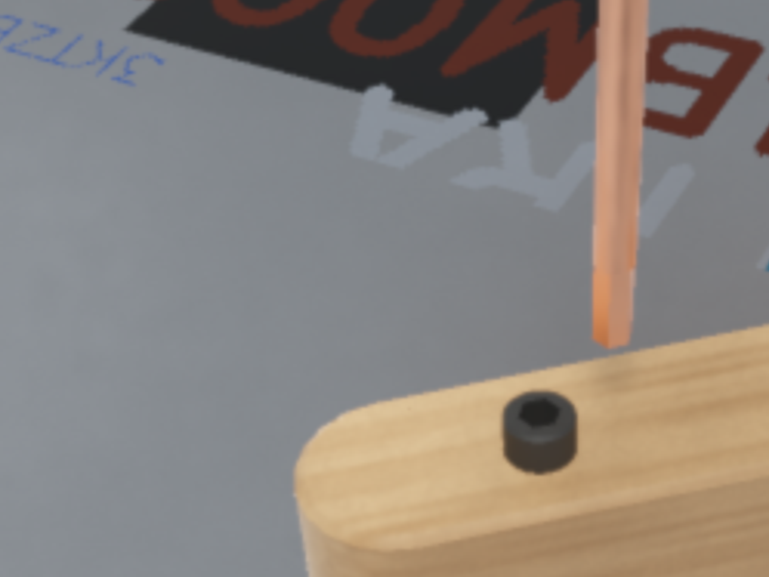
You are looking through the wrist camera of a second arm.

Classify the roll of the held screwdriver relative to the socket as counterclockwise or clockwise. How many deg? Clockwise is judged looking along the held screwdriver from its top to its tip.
2° counterclockwise
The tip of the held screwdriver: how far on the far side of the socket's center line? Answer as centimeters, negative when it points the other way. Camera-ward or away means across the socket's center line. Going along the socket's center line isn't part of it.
0.50
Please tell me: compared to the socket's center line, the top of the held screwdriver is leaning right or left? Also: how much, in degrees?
1° right
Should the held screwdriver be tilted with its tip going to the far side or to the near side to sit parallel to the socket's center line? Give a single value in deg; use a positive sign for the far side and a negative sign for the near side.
-1
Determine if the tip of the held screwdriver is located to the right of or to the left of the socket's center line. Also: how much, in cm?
0.74 cm right
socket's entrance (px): x=539, y=413
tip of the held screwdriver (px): x=611, y=336
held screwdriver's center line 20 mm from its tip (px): x=617, y=178
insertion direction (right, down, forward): [0.09, 0.67, 0.74]
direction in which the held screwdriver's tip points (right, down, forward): [0.07, 0.65, 0.75]
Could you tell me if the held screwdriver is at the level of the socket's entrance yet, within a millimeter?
no
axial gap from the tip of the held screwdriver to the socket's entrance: 0.58 cm
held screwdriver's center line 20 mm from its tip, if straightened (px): x=614, y=175
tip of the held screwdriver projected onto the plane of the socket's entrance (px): x=611, y=378
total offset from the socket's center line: 0.89 cm
